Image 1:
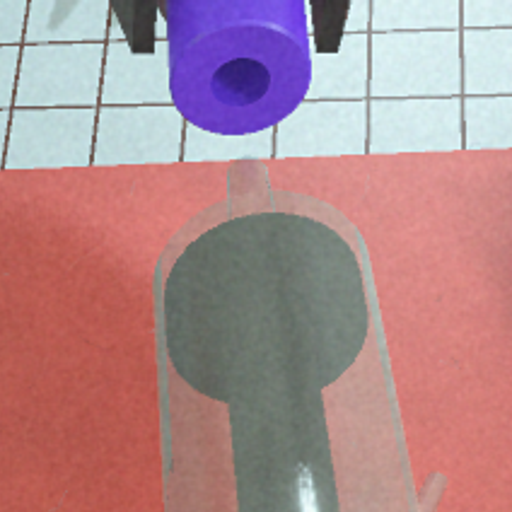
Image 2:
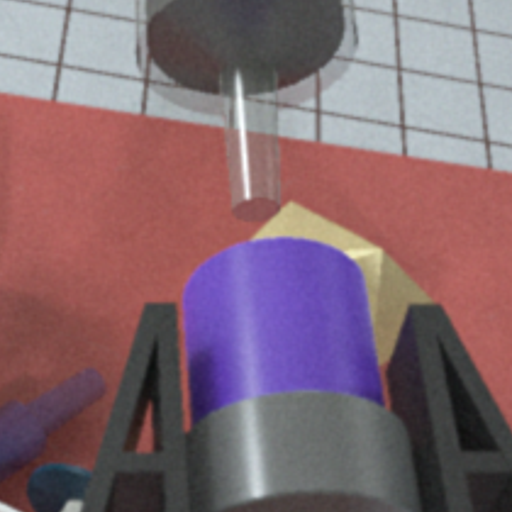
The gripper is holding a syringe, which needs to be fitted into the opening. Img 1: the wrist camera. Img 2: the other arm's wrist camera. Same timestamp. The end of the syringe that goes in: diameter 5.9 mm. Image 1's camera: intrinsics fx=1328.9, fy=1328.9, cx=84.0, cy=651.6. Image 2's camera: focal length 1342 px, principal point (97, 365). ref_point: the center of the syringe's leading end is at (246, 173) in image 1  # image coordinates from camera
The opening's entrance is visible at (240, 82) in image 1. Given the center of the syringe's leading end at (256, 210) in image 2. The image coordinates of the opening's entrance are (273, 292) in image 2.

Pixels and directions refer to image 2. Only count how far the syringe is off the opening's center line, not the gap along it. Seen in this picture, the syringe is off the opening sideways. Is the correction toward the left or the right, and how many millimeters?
Toward the right, 0.7 mm
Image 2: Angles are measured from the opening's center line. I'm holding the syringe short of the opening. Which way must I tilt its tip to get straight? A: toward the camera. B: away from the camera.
A
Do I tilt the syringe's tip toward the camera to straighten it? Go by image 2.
Yes.
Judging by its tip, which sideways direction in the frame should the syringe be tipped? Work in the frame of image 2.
Right
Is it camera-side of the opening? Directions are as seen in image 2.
No.
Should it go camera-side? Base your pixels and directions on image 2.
Yes.
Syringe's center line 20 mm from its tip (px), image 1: (261, 288)
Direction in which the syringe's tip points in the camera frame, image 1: [0.00, -0.82, 0.58]
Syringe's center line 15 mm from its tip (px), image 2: (248, 85)
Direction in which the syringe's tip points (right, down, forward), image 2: [0.01, 0.91, -0.42]
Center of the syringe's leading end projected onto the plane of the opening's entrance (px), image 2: (266, 307)
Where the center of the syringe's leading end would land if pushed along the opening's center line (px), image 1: (241, 98)
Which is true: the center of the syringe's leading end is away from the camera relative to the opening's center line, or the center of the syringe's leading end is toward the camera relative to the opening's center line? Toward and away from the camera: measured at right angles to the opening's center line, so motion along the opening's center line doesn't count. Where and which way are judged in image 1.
Away
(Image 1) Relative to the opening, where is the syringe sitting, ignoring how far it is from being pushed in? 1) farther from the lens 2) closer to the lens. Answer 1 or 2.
1
